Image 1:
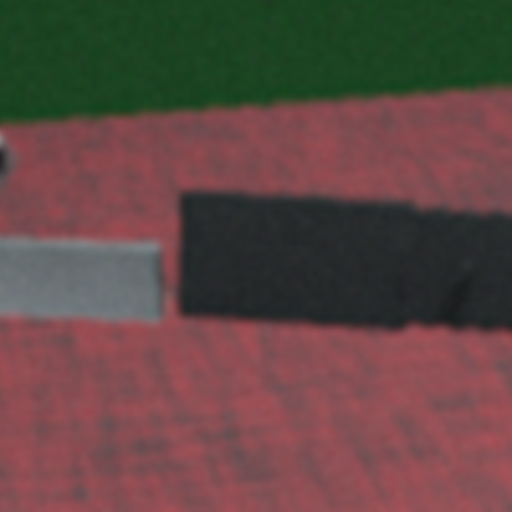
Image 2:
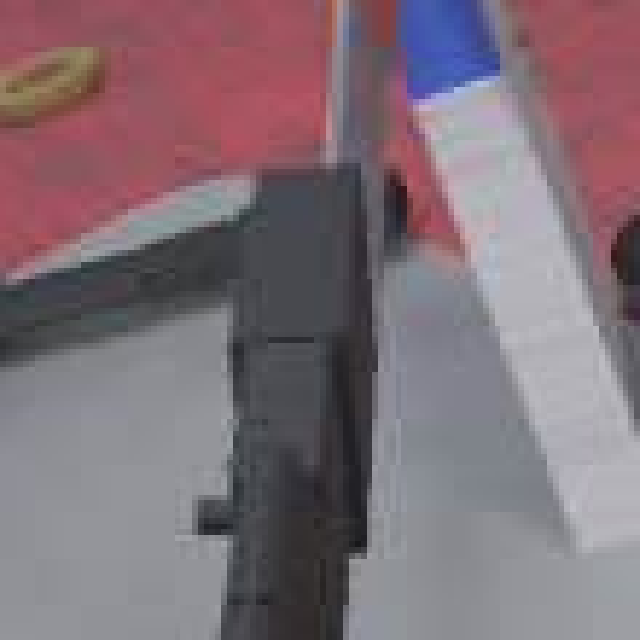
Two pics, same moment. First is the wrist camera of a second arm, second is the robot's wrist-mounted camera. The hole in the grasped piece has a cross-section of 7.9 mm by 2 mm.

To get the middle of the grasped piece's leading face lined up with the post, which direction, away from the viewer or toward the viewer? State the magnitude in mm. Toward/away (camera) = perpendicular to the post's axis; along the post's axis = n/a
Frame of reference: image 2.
Away, 3 mm
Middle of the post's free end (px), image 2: [349, 296]
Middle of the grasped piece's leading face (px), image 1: [185, 252]
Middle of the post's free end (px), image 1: [163, 283]
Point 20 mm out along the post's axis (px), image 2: [341, 471]
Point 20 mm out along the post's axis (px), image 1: [379, 292]
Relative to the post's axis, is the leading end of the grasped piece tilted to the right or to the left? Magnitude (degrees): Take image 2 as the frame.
Right, 0.7 degrees
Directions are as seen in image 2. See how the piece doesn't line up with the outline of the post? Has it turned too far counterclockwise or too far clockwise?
clockwise
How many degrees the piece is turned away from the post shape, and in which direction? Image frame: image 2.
15.1° clockwise
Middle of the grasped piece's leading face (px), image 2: [317, 264]
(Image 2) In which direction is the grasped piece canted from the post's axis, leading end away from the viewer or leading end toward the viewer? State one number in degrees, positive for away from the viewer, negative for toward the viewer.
-1.3
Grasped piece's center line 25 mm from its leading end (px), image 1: [460, 269]
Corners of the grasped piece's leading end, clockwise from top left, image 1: [179, 188], [196, 187], [191, 313], [174, 317]
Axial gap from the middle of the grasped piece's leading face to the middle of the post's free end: 2 mm
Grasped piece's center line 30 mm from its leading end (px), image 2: [287, 560]
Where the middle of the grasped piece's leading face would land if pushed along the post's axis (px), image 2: [318, 246]
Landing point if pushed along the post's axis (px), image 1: [159, 251]
